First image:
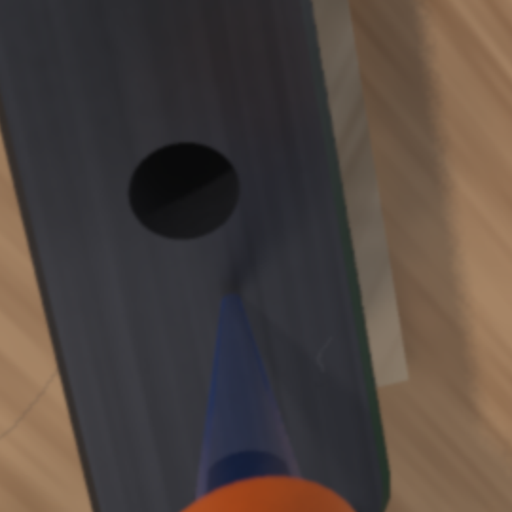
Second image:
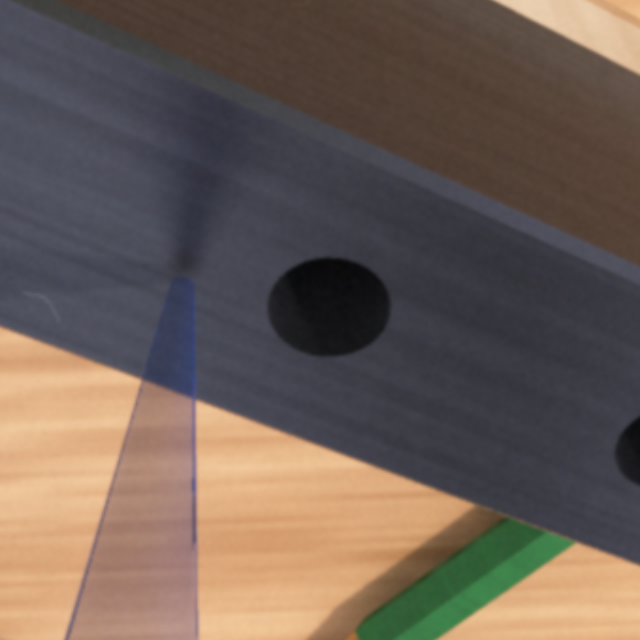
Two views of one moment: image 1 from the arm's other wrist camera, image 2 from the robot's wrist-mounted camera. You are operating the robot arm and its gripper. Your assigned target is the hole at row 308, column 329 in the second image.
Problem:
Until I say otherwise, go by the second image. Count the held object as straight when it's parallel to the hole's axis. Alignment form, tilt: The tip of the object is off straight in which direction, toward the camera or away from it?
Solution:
The tip is off straight by 3° toward the camera.
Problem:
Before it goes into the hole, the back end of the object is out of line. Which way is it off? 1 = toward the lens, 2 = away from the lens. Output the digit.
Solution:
2
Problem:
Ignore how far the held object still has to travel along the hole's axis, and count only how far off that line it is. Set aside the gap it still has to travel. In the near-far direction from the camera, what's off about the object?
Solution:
It's too near the camera.
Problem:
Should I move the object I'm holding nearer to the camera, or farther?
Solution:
I should move it farther.
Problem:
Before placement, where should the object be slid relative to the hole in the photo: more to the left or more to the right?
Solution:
It should be slid more to the right.
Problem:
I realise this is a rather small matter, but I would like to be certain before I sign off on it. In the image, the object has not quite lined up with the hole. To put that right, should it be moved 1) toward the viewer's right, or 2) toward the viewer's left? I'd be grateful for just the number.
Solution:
1
